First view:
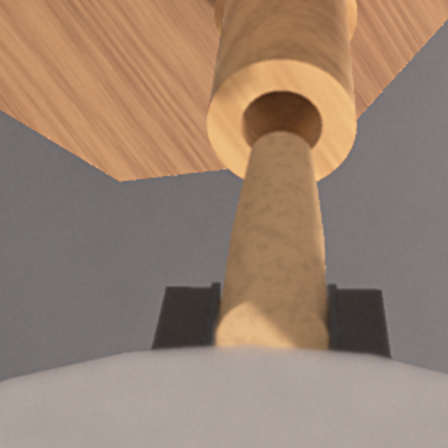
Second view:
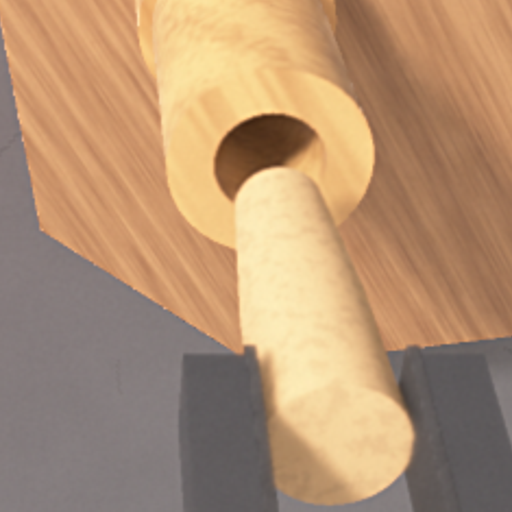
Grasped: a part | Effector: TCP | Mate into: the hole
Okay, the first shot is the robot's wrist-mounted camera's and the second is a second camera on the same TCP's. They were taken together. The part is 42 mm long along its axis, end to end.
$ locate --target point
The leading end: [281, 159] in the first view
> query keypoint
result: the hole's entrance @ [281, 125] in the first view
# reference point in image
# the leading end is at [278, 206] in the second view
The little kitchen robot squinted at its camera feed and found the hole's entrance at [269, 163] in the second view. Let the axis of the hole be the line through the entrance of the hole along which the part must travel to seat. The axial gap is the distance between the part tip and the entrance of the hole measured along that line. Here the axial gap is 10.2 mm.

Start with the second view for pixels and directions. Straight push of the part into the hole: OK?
Yes. It's lined up and straight, so guide it straight in.
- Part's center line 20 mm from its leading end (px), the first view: [277, 235]
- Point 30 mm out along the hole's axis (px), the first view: [277, 237]
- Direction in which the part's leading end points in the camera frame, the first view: [0.00, -0.41, 0.91]
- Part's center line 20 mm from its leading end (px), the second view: [302, 306]
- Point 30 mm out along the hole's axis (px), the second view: [302, 301]
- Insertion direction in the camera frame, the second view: [-0.01, -0.49, 0.87]
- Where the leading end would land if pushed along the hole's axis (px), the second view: [269, 164]
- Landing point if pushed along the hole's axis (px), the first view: [282, 125]
